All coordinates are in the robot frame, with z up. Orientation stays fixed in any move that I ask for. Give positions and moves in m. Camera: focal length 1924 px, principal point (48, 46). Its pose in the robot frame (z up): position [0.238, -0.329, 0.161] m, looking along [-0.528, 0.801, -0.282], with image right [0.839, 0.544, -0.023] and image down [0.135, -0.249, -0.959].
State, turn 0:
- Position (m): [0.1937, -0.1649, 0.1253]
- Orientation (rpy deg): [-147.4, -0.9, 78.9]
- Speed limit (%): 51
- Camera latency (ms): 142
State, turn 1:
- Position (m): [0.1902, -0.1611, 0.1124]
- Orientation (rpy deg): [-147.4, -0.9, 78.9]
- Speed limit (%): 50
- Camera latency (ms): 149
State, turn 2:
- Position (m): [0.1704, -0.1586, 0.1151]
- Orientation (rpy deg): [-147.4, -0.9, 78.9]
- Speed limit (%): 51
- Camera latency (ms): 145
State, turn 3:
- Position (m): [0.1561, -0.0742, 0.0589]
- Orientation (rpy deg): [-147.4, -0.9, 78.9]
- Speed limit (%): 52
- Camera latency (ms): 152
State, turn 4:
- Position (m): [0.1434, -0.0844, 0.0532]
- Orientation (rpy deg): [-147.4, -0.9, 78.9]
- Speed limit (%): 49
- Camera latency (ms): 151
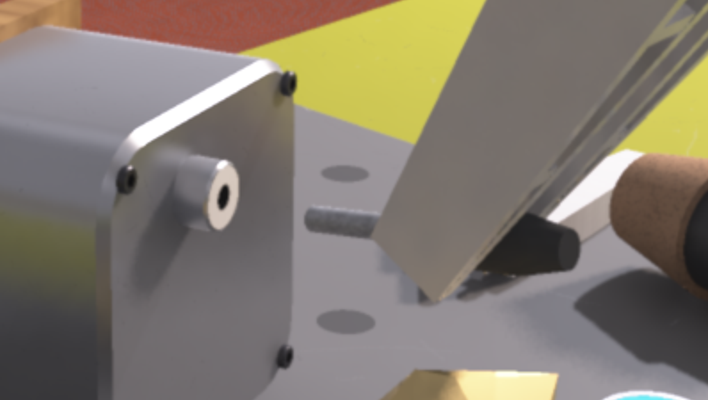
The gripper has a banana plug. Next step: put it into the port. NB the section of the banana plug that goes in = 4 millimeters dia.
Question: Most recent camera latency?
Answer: 151 ms

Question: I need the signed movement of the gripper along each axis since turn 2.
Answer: [-0.0270, 0.0742, -0.0619]

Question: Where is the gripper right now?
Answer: [0.1434, -0.0844, 0.0532]
